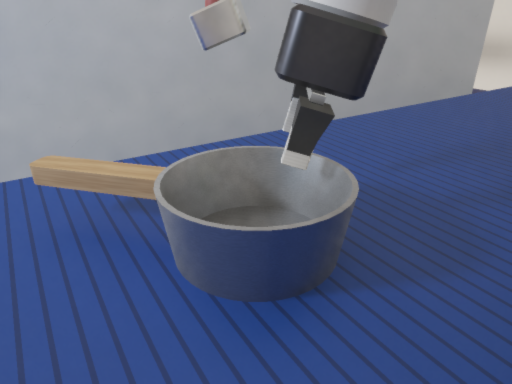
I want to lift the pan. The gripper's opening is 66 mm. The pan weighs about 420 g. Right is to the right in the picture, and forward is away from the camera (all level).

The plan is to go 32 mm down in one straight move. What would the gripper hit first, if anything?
Nothing
